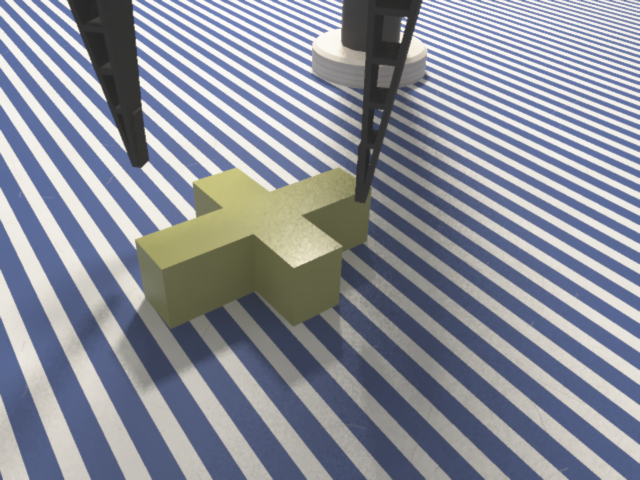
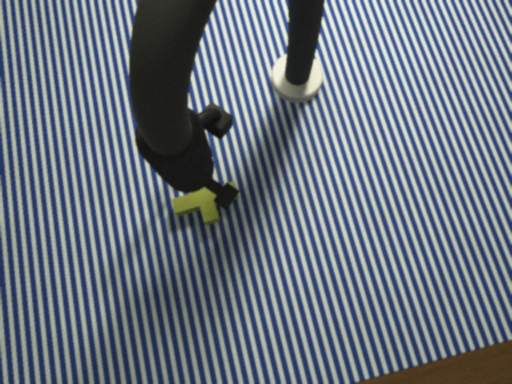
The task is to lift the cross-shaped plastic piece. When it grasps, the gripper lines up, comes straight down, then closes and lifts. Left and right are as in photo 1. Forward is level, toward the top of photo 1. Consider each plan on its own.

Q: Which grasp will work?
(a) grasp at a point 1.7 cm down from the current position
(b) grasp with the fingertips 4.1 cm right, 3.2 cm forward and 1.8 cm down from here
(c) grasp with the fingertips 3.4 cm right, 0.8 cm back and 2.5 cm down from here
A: (a)

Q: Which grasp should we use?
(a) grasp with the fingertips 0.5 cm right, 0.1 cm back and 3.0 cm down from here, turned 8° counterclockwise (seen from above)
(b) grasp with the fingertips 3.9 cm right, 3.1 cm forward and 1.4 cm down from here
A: (a)

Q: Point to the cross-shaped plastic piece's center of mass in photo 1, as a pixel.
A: (262, 240)

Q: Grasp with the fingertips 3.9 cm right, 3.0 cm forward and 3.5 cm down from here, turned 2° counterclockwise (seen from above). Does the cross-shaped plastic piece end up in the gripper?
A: No

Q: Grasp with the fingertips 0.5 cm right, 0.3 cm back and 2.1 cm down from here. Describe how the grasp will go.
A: It's held firmly, and lifts cleanly.

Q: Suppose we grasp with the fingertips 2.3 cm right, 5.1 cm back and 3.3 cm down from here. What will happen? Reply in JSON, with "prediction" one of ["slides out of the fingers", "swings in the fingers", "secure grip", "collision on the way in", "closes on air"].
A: {"prediction": "collision on the way in"}

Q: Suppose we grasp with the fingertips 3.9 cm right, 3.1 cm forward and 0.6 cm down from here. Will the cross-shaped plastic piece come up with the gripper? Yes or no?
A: No

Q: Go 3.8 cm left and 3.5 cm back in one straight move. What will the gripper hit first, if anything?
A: Nothing

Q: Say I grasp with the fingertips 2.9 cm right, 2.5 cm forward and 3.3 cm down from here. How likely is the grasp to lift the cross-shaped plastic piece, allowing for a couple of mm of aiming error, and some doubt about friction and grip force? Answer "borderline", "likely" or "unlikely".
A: unlikely

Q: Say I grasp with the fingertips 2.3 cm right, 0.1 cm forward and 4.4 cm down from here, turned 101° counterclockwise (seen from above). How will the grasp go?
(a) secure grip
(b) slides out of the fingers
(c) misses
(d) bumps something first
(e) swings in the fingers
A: d
